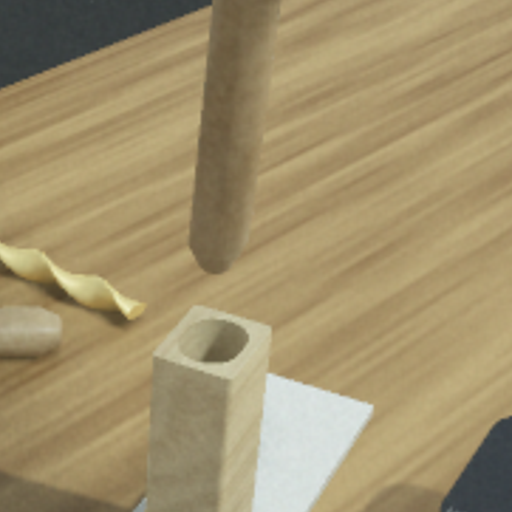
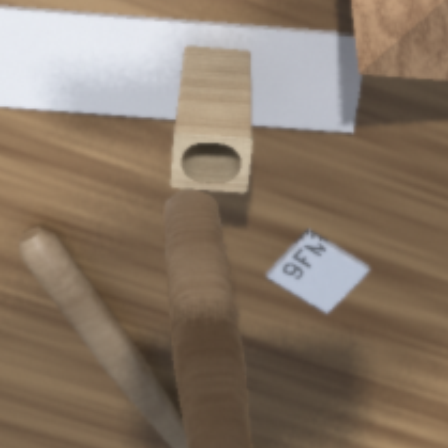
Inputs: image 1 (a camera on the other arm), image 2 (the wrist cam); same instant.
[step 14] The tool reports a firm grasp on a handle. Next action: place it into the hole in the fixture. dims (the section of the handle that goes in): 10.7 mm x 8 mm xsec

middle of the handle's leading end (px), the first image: (216, 260)
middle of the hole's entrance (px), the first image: (213, 340)
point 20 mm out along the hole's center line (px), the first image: (222, 223)
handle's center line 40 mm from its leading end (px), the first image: (245, 13)
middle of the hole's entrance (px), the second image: (211, 163)
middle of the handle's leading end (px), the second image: (189, 200)
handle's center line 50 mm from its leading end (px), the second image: (209, 364)
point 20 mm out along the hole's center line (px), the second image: (208, 219)
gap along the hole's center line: 11.2 mm
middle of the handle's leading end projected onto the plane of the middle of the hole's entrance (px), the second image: (191, 170)
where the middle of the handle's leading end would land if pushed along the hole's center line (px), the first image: (211, 324)
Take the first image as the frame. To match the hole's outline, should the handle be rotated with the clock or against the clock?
with
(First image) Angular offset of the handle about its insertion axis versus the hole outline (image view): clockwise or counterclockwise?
counterclockwise
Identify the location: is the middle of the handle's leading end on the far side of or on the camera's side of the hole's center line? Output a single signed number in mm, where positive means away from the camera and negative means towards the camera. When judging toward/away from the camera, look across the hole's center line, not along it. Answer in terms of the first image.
4.3
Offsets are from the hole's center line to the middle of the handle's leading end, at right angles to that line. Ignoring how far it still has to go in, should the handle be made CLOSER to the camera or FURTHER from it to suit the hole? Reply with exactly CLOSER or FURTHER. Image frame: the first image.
CLOSER
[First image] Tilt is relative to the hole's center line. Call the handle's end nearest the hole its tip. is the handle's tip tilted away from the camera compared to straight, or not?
yes
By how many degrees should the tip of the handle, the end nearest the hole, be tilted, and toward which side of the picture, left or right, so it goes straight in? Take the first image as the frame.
1.8° to the right
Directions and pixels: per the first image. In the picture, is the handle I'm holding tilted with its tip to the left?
Yes
